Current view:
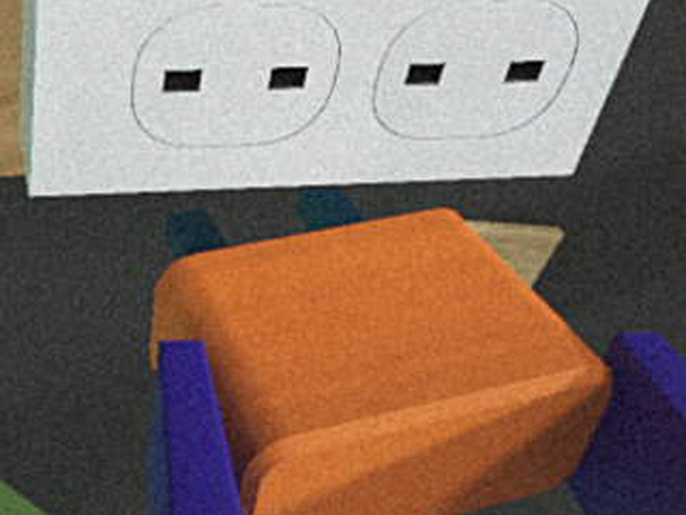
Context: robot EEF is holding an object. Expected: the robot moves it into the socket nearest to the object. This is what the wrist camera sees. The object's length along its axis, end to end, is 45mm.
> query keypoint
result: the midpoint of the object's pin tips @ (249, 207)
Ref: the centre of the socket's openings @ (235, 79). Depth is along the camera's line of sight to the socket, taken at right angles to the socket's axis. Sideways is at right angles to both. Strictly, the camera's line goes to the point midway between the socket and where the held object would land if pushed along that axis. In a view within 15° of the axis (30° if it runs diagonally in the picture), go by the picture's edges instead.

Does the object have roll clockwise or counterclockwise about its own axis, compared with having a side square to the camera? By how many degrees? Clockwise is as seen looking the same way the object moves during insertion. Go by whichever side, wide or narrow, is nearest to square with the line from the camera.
Clockwise, 31°

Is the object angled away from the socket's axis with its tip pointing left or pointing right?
Left

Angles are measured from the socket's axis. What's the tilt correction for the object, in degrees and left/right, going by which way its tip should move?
7° right

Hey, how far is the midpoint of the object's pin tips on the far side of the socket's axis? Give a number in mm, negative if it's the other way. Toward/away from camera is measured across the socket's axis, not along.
-9.8

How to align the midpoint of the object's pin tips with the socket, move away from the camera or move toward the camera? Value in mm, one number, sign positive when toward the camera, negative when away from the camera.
-9.8

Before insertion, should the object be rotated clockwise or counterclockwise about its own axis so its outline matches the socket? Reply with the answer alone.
Clockwise

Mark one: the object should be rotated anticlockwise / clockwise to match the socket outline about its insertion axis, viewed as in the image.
clockwise

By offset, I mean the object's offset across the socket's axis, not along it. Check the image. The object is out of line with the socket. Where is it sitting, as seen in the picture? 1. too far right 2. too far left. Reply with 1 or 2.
2

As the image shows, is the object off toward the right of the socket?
No

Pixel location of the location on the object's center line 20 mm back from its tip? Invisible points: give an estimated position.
(315, 305)

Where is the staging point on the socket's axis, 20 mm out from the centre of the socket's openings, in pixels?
(268, 140)

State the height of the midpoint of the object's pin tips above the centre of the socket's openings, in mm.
42.8 mm

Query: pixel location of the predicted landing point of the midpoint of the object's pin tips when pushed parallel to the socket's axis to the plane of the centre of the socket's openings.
(182, 61)

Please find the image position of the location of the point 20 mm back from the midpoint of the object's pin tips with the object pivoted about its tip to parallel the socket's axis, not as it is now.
(296, 308)
